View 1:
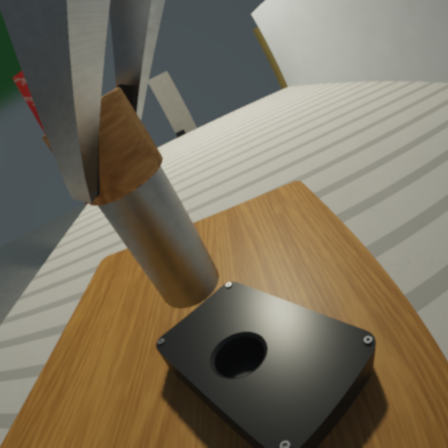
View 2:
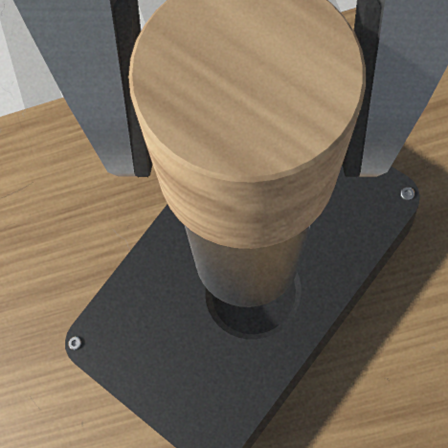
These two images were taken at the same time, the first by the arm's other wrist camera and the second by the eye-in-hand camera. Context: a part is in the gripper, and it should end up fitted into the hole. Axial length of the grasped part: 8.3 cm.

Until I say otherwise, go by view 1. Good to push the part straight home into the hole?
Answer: Not yet. Swing the part's upper end 3 deg right and 8 deg away from the camera, pivoting on its bottom. Shift the part 6.7 mm right and 3.4 mm away from the camera. Then guide it straight in.
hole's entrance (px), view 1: [238, 354]
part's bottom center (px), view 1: [192, 287]
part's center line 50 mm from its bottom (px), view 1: [133, 192]
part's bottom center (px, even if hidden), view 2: [247, 258]
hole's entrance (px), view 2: [252, 291]
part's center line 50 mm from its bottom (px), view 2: [247, 177]
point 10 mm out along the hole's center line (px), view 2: [248, 284]
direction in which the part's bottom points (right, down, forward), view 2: [0.00, 0.25, 0.97]
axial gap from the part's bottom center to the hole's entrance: 54.9 mm
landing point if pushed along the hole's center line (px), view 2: [271, 303]
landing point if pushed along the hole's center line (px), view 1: [228, 363]
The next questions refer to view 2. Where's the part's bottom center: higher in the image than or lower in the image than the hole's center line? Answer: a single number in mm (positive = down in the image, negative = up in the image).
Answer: 4.3
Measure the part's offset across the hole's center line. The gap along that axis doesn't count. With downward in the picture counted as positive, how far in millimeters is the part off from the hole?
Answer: +4.3 mm
